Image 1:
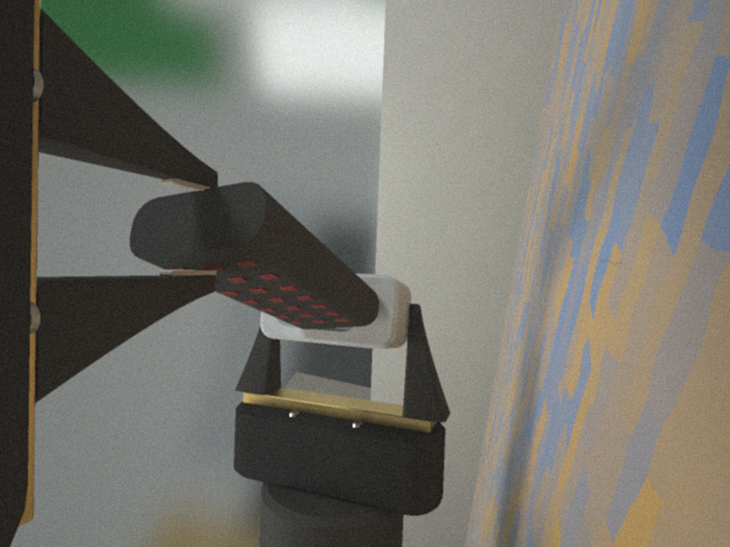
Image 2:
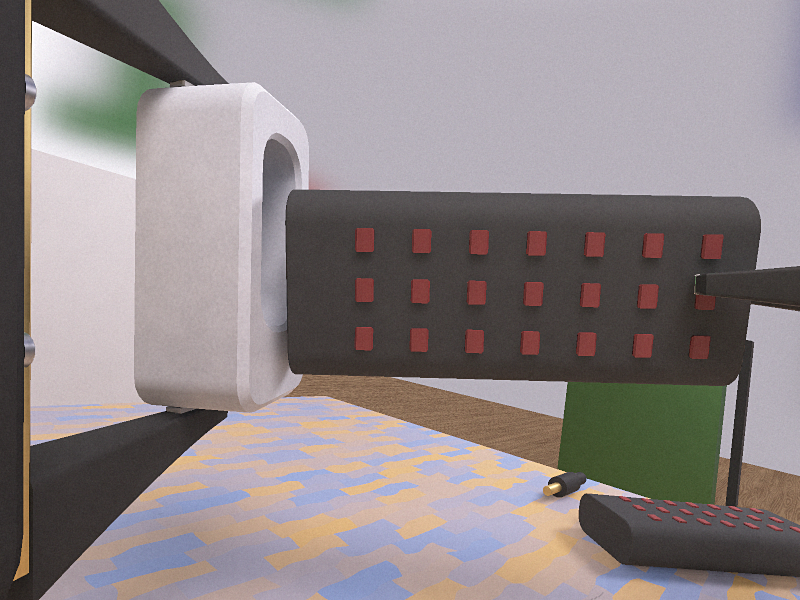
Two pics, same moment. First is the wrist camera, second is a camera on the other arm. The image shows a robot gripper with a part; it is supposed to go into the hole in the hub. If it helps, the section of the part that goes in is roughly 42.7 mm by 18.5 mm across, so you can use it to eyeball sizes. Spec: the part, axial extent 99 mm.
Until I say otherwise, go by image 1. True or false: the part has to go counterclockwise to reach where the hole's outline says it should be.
False.

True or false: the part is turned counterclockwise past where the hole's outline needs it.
True

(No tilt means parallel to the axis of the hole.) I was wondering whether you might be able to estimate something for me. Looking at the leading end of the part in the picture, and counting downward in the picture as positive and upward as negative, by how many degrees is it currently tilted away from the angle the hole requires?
+9°

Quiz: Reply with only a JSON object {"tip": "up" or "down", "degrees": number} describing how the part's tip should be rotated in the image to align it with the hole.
{"tip": "up", "degrees": 9}

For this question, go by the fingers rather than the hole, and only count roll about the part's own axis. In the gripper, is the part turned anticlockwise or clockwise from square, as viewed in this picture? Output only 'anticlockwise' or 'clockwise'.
anticlockwise

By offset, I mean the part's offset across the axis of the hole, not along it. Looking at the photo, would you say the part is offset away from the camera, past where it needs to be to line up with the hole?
No

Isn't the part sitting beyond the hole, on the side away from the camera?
No
